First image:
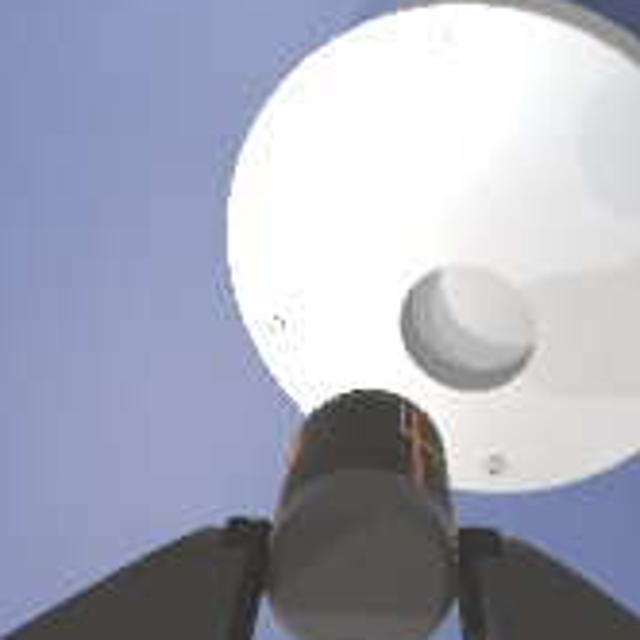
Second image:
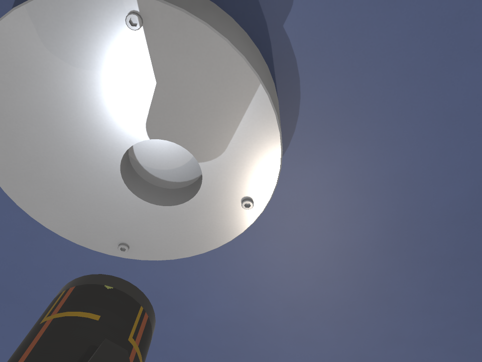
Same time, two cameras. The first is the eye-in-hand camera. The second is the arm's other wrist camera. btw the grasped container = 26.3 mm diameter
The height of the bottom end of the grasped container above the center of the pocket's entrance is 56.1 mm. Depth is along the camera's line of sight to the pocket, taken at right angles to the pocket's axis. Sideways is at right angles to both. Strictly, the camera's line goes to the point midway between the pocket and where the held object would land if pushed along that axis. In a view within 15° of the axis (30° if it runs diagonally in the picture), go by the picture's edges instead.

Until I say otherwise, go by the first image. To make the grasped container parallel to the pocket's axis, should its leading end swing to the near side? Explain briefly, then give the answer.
Leading end at (368, 456)
30 mm back along its center line: (363, 542)
If it were straight, that would be at (309, 562)
The difference has a component of 37.7 px to the near side
At about 5.4 px/mm, that's 37.7 / 5.4 = 7.0 mm
Its back end leans asin(7.0 / 30) = 13° that way, so its leading end points to the far side
=> Yes
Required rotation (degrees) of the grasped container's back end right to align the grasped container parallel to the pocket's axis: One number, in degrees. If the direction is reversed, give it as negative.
-11
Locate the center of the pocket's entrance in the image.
(466, 330)
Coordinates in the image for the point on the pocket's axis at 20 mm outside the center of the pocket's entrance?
(446, 370)
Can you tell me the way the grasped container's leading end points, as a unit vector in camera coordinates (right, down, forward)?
[-0.06, -0.28, 0.96]
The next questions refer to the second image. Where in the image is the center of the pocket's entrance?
(161, 174)
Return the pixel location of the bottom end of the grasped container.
(106, 313)
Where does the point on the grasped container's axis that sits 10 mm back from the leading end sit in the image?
(93, 340)
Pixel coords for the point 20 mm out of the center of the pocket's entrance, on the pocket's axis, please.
(149, 210)
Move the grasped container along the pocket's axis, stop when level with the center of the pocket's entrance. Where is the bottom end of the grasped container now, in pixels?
(153, 183)
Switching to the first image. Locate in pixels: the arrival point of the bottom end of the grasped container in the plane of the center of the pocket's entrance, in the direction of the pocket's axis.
(442, 325)
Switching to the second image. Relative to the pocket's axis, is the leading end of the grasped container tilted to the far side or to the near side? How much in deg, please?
Far side, 17°
